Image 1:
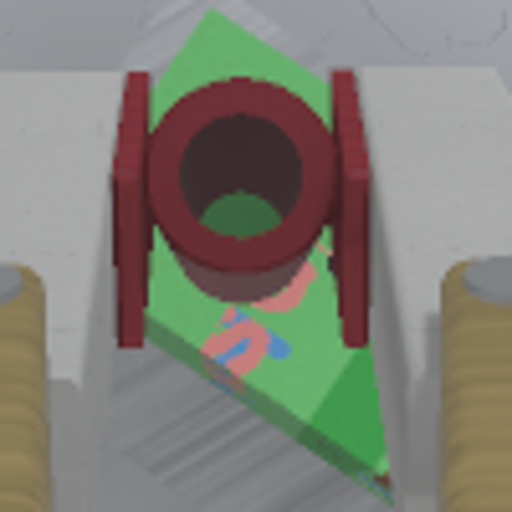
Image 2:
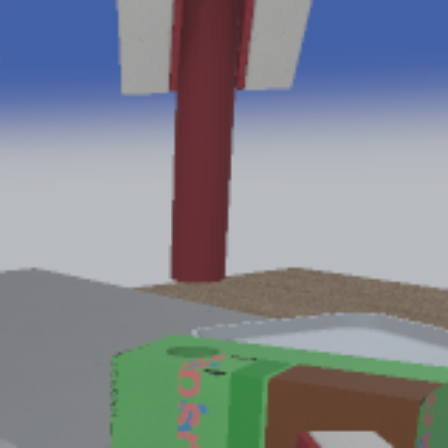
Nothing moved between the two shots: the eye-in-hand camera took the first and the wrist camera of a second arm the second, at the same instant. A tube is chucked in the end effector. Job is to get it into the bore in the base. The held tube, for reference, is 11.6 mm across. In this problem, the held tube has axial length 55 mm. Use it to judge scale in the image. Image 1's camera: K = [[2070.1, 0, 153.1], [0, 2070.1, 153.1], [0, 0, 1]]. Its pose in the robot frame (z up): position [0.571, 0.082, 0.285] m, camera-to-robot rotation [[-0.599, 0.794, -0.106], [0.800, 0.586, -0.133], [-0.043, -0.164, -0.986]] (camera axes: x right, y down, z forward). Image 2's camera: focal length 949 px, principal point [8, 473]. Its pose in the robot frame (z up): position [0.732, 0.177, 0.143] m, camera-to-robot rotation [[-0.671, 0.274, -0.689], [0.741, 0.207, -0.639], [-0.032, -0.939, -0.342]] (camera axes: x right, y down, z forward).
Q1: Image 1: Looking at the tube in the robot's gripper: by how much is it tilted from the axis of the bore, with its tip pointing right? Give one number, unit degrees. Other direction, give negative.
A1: 0

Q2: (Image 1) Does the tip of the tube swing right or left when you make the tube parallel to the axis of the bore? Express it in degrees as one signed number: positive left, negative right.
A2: 0

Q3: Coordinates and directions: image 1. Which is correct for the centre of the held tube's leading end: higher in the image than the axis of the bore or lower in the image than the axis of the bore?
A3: Lower

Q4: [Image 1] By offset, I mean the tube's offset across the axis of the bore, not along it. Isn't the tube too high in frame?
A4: No

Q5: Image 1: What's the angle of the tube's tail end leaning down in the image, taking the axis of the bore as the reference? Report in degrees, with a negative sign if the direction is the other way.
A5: +3
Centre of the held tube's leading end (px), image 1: [241, 235]
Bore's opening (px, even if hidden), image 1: [240, 210]
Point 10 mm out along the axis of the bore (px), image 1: [240, 194]
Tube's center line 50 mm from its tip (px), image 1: [240, 182]
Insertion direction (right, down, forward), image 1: [0.04, 0.16, 0.99]
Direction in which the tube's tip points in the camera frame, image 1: [0.04, 0.10, 0.99]
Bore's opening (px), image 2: [192, 351]
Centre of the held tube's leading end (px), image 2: [197, 277]
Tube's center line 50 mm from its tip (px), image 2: [208, 19]
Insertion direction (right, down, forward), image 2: [0.03, 0.94, 0.34]
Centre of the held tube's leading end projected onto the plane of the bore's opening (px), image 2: [194, 356]
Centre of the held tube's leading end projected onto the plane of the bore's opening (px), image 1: [241, 258]

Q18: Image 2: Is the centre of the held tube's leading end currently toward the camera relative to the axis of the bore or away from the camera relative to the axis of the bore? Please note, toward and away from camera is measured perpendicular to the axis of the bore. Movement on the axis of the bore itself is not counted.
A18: Toward

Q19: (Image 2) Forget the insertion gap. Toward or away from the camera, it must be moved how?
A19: Away from the camera
